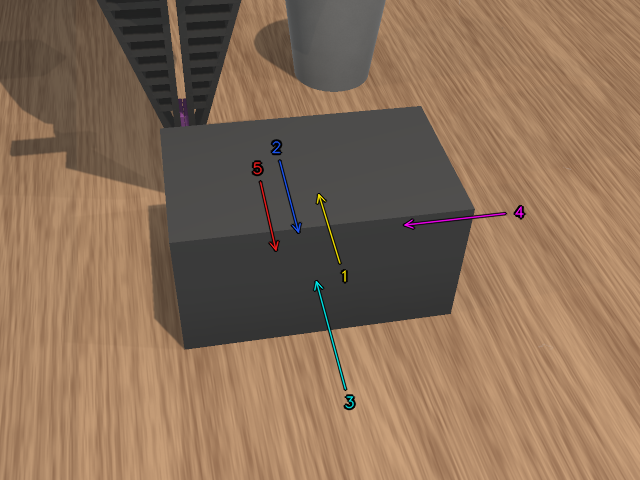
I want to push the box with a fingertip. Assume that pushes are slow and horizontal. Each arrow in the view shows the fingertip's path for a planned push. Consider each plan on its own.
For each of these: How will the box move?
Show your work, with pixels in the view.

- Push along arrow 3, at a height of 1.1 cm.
Center of mass: (307, 222)
Path: (345, 389) to (316, 281)
Looking along the push, its line passes 0.1 cm right of the center of mass.
That leaves almost no lever to turn it.
Answer: It slides along with almost no turn.

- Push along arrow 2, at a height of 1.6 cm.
Center of mass: (307, 222)
Path: (279, 160) to (298, 232)
Looking along the push, its line passes 0.2 cm right of the center of mass.
That leaves almost no lever to turn it.
Answer: It slides along with almost no turn.
